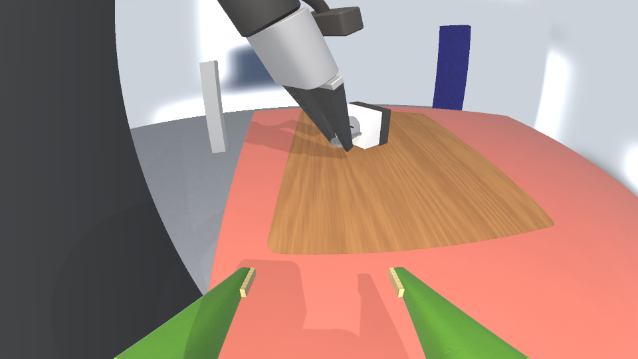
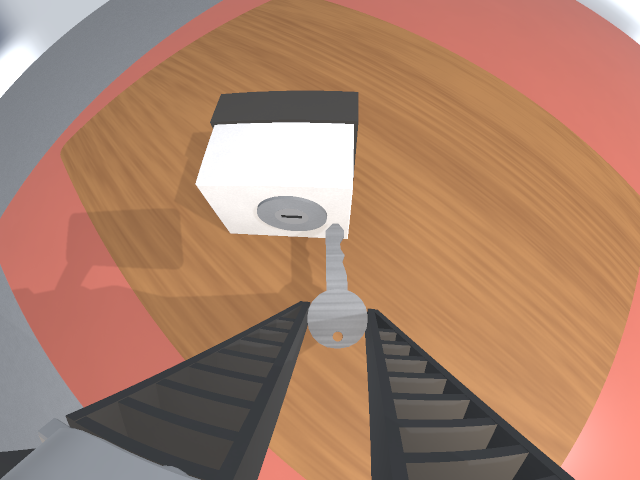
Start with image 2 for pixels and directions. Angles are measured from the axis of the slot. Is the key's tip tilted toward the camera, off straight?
Yes.
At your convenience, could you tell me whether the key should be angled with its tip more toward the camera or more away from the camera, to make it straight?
Away
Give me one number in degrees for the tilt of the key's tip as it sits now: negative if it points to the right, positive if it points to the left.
+4.7°
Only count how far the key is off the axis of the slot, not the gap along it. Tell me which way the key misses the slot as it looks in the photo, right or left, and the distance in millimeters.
Right, 19 millimeters
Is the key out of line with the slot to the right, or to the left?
right
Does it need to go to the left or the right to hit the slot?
left
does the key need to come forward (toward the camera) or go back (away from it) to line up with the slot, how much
forward, 1 mm
